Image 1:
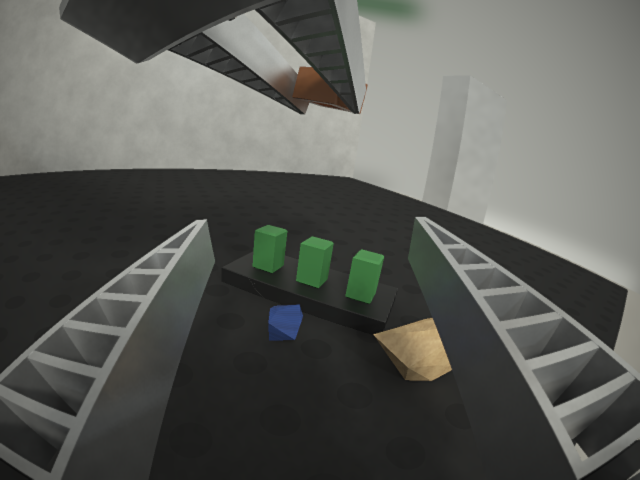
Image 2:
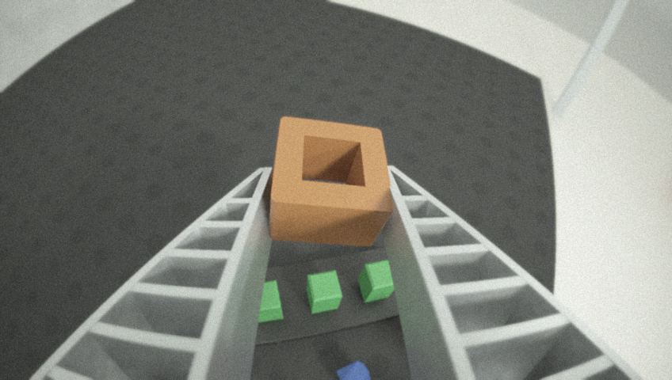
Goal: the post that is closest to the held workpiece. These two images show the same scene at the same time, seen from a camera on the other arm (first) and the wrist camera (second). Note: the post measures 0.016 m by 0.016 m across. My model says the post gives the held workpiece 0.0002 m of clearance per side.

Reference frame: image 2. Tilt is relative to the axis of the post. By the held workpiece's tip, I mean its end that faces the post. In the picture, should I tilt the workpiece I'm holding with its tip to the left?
No
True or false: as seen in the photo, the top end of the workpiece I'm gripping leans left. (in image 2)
False
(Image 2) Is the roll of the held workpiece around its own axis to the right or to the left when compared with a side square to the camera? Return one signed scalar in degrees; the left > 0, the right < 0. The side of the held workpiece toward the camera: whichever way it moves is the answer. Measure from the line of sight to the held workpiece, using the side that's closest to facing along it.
-13
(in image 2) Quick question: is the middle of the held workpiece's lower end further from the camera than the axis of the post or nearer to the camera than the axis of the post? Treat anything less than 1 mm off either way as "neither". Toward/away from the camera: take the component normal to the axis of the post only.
nearer
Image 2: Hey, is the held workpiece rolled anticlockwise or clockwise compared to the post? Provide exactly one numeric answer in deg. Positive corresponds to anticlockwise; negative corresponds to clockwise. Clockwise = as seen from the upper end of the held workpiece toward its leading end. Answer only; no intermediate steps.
-12
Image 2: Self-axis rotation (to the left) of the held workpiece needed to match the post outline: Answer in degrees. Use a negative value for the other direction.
-12
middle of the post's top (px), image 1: [317, 241]
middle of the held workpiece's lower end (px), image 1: [327, 105]
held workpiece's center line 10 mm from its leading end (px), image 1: [330, 89]
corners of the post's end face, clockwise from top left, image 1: [303, 241], [312, 236], [331, 241], [323, 247]
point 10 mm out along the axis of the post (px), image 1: [320, 226]
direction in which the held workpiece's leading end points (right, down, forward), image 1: [-0.23, 0.91, 0.35]
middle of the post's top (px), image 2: [324, 285]
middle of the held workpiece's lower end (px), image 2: [321, 200]
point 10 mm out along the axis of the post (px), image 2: [326, 278]
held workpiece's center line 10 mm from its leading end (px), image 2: [327, 180]
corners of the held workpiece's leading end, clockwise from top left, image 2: [277, 159], [364, 168], [373, 247], [268, 239]
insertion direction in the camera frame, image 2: [-0.10, 0.59, 0.80]
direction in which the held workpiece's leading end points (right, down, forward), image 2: [-0.20, 0.60, 0.78]
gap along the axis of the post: 83.1 mm
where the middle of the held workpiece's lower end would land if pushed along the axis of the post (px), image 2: [312, 286]
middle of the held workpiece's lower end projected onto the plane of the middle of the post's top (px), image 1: [308, 238]
